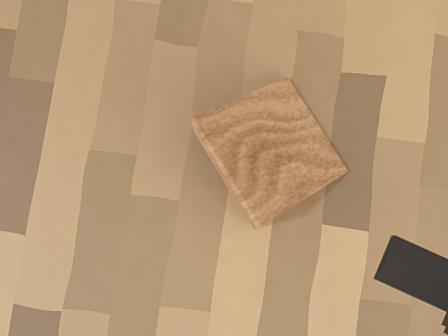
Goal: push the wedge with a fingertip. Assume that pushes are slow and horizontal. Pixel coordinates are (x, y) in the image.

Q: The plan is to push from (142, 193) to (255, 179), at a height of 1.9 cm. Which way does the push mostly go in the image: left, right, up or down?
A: right

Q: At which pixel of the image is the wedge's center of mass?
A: (258, 157)

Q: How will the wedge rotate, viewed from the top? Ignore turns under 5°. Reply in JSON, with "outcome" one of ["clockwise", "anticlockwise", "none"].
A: {"outcome": "anticlockwise"}
